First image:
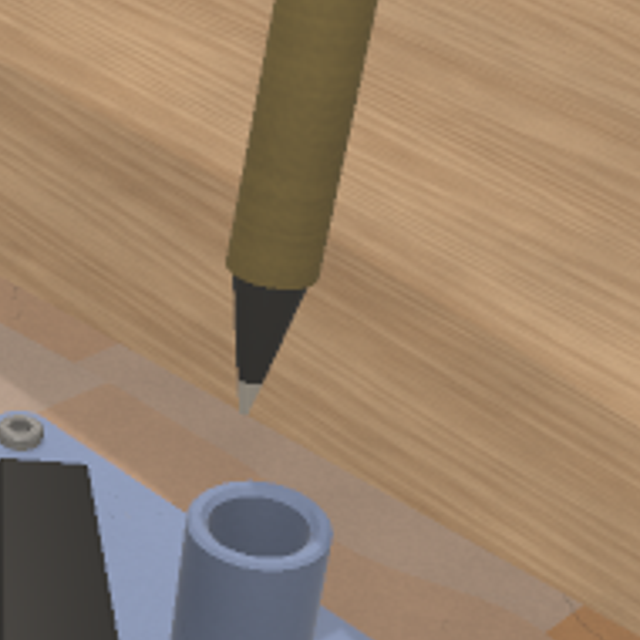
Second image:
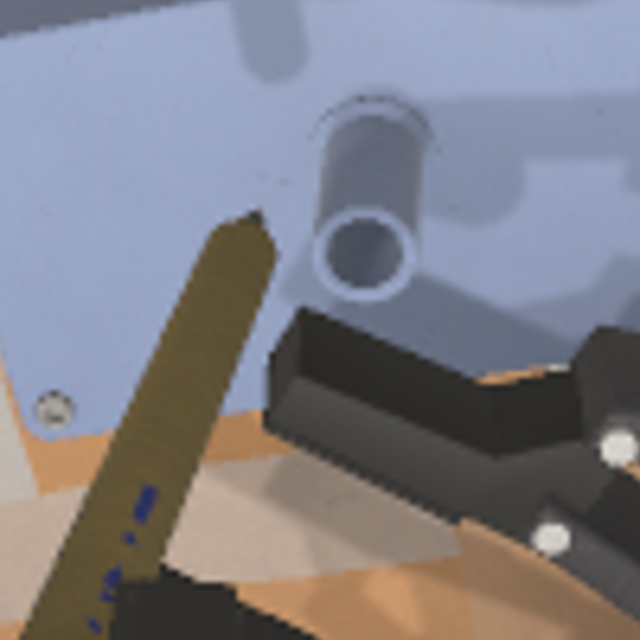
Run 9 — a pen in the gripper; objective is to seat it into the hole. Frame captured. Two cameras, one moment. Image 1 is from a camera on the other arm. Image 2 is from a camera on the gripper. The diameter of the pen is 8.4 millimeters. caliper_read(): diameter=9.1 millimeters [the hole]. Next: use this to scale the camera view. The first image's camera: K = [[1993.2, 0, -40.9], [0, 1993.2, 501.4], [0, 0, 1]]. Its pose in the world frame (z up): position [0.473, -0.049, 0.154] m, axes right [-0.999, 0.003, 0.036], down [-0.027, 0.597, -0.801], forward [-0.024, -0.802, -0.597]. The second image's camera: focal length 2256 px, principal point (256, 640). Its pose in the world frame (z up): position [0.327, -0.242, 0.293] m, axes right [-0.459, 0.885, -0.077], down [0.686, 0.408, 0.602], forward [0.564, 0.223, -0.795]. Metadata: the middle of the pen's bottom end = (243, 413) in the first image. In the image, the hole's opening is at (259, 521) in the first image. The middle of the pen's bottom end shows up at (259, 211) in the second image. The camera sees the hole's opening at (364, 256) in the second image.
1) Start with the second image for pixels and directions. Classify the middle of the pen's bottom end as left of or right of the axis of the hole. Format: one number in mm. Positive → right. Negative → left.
-13.1
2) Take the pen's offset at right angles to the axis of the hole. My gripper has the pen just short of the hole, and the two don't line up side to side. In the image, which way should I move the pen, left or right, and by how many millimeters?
Right, 13.1 mm
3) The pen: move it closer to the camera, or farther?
Farther
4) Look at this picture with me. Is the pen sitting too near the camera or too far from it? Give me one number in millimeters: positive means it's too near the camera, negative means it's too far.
+5.2 mm
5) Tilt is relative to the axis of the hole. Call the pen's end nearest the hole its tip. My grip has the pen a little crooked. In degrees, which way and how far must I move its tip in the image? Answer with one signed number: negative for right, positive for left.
4.7°
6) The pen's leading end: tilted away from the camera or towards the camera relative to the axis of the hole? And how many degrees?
Away, 6.2°
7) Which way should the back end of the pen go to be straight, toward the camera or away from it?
Away from the camera, by 6.2°.
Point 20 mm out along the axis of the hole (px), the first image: (290, 326)
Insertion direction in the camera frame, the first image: [-0.04, 0.80, 0.60]
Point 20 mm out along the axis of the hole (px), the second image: (357, 339)
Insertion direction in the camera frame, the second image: [0.08, -0.60, 0.79]
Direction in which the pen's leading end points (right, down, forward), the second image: [0.15, -0.50, 0.85]
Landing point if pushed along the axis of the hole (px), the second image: (260, 203)
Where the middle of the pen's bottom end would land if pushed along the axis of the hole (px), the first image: (241, 429)
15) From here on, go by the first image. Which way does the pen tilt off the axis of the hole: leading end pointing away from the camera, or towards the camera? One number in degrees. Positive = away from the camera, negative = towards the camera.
-7.3
